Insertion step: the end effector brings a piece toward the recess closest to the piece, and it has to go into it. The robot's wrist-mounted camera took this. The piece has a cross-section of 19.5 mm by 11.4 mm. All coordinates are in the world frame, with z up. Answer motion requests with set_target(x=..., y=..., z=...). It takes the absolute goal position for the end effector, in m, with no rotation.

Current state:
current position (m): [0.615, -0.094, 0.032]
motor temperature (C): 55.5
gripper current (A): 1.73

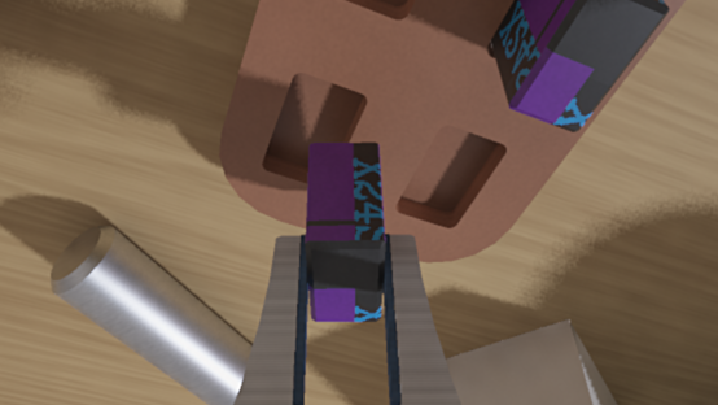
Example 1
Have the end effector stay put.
set_target(x=0.615, y=-0.094, z=0.032)
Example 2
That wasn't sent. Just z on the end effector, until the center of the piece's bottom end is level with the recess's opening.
set_target(x=0.615, y=-0.094, z=0.025)
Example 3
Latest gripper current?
1.73 A
